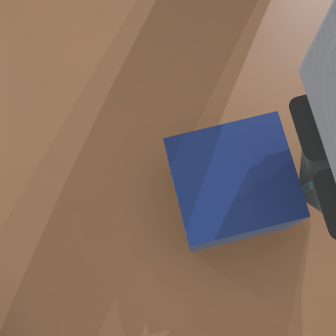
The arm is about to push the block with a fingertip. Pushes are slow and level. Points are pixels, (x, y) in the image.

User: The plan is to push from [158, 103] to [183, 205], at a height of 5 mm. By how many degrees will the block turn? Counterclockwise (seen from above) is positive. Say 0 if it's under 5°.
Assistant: 50

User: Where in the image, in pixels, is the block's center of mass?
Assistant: [230, 187]

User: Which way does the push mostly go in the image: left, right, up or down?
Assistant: down
